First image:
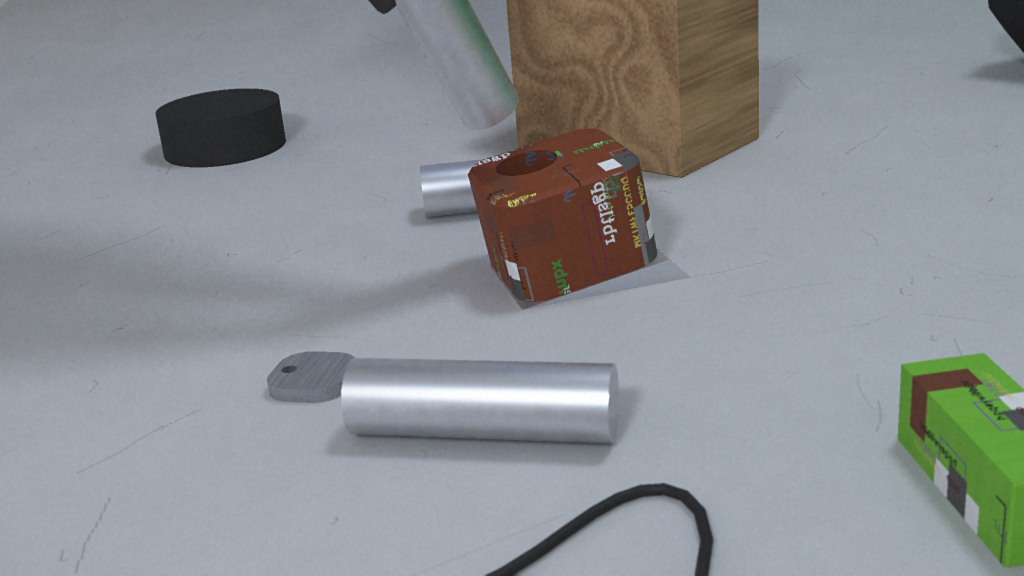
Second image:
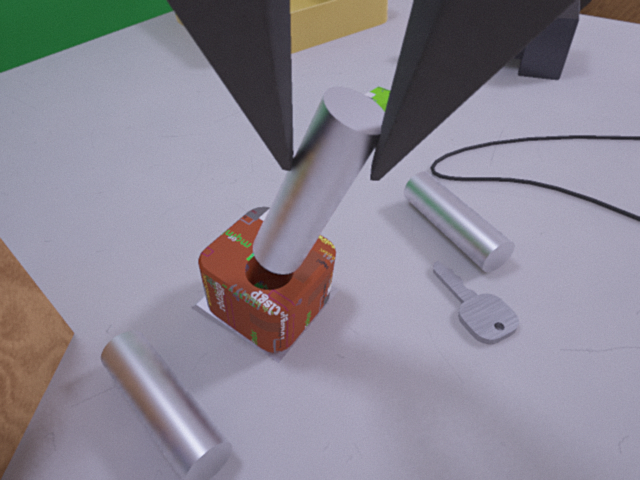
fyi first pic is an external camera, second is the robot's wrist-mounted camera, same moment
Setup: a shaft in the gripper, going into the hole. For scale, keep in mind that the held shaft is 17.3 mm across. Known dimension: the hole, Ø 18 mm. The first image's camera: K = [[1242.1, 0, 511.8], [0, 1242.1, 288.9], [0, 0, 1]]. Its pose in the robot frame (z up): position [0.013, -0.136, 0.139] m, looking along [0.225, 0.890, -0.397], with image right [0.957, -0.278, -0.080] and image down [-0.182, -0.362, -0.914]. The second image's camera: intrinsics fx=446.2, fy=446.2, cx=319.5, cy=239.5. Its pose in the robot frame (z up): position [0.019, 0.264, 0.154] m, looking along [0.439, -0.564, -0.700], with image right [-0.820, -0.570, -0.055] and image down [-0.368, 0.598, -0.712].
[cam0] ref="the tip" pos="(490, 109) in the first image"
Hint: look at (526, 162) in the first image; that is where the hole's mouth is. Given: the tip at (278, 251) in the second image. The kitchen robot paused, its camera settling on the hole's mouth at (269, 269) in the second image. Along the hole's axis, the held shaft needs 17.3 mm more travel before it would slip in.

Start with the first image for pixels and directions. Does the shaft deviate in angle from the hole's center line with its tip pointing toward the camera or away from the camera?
Away

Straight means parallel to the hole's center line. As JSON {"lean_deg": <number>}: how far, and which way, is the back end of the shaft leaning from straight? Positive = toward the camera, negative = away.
{"lean_deg": 14}

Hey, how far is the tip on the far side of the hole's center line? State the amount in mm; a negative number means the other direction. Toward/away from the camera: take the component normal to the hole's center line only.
1.0

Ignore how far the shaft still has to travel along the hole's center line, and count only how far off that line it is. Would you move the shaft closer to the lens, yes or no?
Yes

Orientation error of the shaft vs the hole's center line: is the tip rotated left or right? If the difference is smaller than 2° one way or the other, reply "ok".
Right

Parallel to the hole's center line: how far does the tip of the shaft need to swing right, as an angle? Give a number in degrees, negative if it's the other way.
-13
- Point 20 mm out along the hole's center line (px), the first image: (510, 96)
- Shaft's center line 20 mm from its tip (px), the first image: (459, 52)
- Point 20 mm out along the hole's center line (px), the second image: (268, 234)
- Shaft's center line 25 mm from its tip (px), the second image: (305, 202)
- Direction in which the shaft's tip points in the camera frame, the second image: [-0.38, 0.60, 0.70]
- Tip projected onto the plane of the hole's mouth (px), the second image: (278, 282)
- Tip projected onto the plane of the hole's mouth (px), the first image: (504, 166)

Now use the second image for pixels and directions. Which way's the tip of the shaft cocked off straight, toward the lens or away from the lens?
Away

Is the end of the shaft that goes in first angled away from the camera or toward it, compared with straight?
away

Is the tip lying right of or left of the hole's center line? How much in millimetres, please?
Right, 3.1 mm

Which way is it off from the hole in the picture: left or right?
Right
